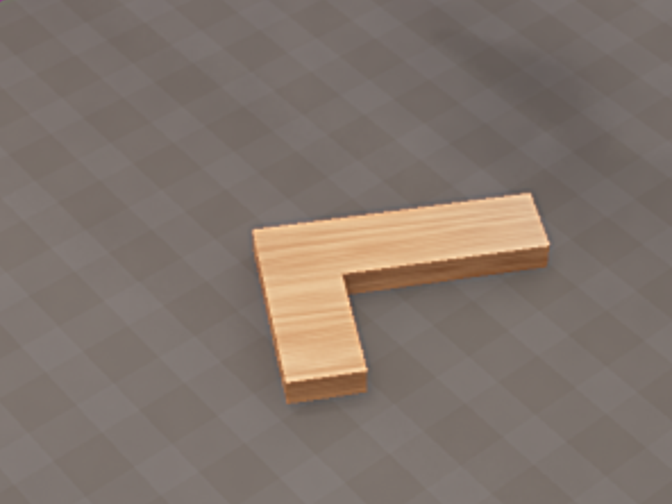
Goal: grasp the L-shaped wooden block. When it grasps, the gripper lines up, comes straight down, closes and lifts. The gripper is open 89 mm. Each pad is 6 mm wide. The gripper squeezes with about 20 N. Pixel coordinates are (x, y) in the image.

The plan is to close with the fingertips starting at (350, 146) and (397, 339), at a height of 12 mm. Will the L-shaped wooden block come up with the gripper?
No.
